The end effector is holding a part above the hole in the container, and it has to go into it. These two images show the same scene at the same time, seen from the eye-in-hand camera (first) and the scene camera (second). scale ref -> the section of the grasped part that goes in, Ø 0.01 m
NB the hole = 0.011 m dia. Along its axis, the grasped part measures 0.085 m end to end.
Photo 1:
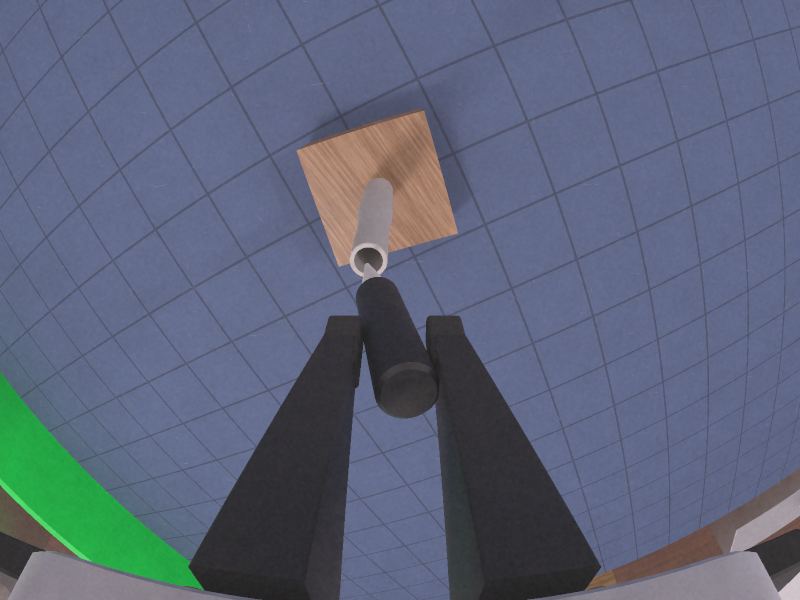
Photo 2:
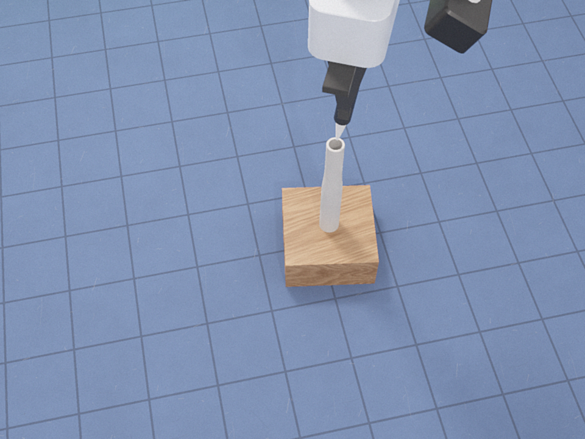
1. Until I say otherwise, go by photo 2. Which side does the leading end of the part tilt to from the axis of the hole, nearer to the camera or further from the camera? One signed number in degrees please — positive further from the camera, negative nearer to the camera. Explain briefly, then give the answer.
Leading end at [337, 139]
20 mm back along its center line: [340, 126]
If it were straight, that would be at [338, 123]
The difference has a component of 3.4 px nearer to the camera
At about 1.03 px/mm, that's 3.4 / 1.03 = 3.3 mm
Its rear end leans asin(3.3 / 20) = 9° that way, so its leading end points further from the camera
=> 9

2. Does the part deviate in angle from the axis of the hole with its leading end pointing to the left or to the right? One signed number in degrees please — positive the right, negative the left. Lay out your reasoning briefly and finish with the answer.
Leading end at [337, 139]
20 mm back along its center line: [340, 126]
If it were straight, that would be at [338, 123]
The difference has a component of 2.0 px to the right
At about 1.32 px/mm, that's 2.0 / 1.32 = 1.5 mm
Its rear end leans asin(1.5 / 20) = 4° that way, so its leading end points to the left
=> -4

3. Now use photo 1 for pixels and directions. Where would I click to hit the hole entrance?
[368, 260]

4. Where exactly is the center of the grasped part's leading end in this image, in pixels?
[367, 265]

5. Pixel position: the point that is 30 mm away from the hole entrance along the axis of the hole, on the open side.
[363, 295]

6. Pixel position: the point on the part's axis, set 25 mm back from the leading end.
[374, 288]

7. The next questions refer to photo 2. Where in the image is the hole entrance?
[335, 144]

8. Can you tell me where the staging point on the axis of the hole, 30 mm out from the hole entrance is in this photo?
[337, 120]

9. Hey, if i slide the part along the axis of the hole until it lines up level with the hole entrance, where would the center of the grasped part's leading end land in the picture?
[336, 144]

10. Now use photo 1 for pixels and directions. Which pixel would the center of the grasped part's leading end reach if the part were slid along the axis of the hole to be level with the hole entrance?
[368, 258]
